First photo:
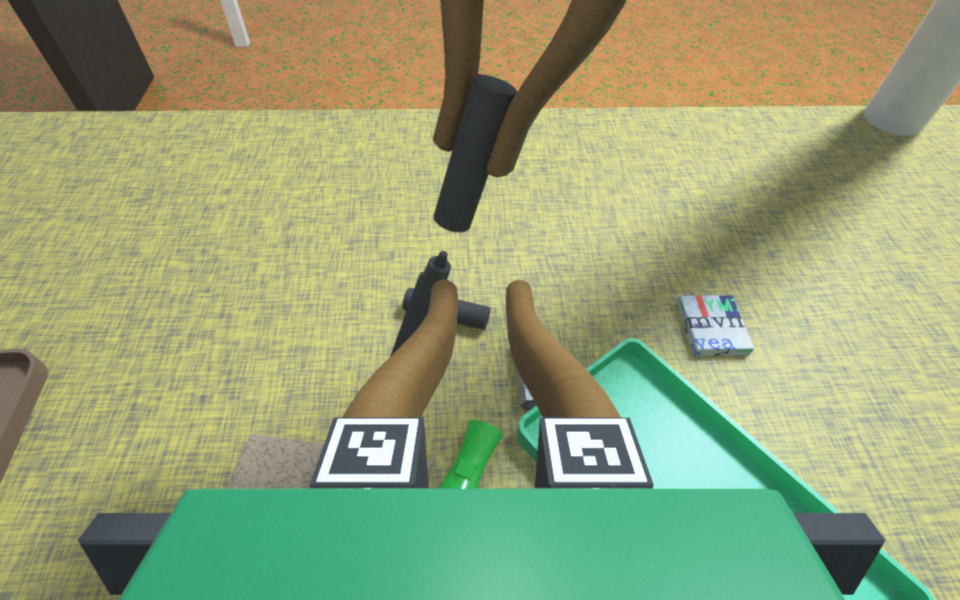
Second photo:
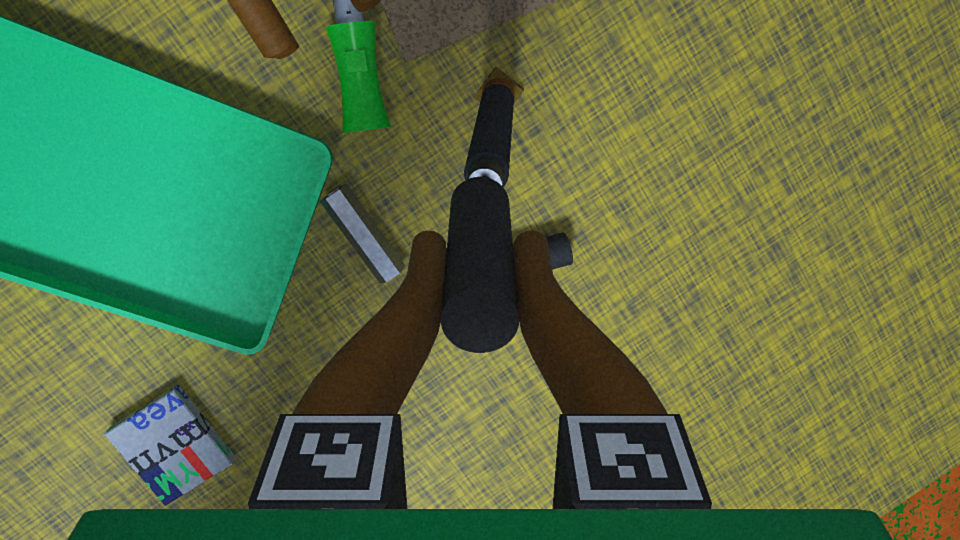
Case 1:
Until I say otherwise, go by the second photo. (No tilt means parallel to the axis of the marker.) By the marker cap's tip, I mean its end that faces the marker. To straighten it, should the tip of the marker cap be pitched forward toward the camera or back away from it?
The tip should be pitched back away from the camera.

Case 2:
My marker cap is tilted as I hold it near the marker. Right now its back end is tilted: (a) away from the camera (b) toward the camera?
a

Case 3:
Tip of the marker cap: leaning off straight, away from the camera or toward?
Toward

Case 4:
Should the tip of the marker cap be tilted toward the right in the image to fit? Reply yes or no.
yes

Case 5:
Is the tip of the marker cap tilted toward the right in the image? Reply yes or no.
no

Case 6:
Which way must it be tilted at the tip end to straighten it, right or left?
right

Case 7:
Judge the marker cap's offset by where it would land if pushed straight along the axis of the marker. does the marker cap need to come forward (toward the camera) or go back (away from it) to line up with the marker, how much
back, 4.9 mm

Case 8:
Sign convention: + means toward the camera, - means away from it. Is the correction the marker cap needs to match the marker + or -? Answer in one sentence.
The correction is -.

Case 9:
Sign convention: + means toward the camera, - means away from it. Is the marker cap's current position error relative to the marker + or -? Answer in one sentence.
The error is +.
